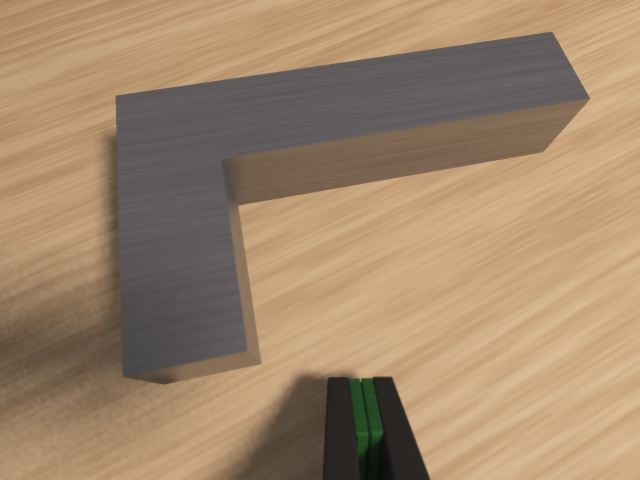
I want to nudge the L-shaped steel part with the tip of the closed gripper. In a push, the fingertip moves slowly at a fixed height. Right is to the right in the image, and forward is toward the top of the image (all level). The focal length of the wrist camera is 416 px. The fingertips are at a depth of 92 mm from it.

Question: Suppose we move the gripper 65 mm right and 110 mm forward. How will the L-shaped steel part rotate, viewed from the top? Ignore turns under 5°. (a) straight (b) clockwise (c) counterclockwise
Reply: c
